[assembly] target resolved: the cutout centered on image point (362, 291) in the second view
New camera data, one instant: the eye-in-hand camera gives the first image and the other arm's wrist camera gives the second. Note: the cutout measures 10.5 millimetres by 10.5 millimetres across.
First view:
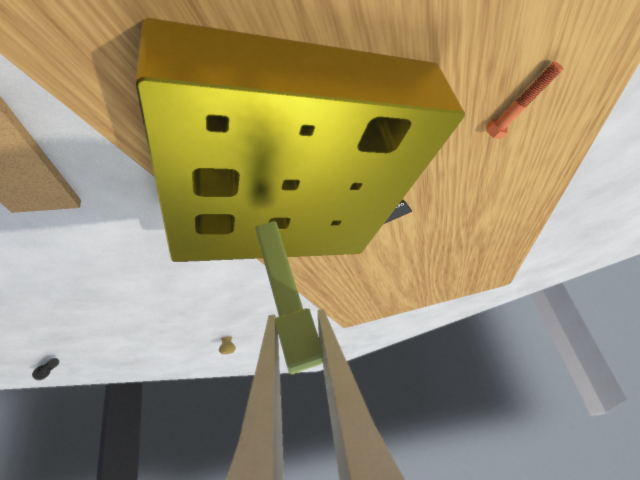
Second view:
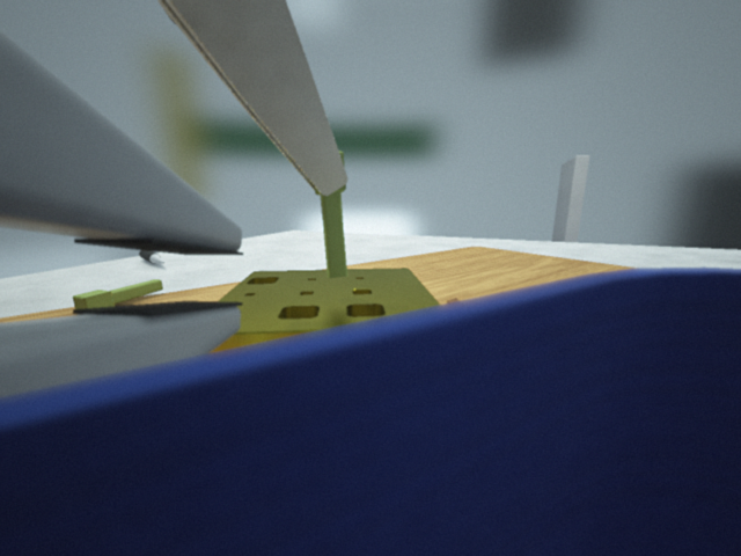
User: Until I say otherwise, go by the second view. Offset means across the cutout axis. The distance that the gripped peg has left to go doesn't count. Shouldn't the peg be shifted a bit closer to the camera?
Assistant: No
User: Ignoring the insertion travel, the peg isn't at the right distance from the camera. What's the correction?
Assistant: Move it farther from the camera.
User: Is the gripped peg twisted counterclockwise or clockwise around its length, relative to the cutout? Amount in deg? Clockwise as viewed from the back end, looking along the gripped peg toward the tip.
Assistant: Counterclockwise, 14°
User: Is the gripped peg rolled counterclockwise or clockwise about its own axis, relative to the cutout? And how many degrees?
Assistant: Counterclockwise, 14°
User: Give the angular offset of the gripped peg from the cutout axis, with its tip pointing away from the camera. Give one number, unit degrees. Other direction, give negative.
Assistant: -7
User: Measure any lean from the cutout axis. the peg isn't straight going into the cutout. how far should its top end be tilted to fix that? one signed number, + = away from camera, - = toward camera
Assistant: -7°
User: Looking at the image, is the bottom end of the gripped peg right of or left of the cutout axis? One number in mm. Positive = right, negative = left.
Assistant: -13.2
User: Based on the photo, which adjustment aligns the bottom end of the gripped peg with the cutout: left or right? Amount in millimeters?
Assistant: Right, 13.2 mm
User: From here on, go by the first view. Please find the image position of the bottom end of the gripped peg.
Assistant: (266, 229)
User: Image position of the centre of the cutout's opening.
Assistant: (278, 223)
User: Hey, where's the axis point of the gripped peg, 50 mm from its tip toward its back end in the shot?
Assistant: (297, 336)
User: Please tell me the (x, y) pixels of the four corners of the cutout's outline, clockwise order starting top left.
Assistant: (270, 218), (291, 217), (287, 229), (267, 229)
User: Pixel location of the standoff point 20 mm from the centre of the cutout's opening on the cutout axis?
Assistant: (284, 259)
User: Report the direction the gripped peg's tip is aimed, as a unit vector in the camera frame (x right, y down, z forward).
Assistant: [-0.31, -0.82, 0.48]
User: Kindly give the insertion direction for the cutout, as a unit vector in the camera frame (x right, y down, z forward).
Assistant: [-0.18, -0.86, 0.47]
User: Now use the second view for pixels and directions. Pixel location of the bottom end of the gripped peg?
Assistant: (337, 276)
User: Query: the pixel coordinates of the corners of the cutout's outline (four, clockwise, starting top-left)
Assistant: (352, 289), (370, 288), (372, 294), (353, 294)
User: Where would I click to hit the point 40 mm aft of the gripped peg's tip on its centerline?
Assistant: (330, 198)
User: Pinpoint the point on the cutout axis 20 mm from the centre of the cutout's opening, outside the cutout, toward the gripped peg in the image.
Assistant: (361, 256)
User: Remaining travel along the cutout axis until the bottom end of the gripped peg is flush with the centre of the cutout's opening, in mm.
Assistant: 11.4 mm
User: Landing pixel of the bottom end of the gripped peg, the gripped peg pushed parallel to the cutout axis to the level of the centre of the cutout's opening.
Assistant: (338, 297)
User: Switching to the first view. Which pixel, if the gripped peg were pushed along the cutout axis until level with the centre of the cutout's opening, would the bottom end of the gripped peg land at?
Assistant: (263, 208)
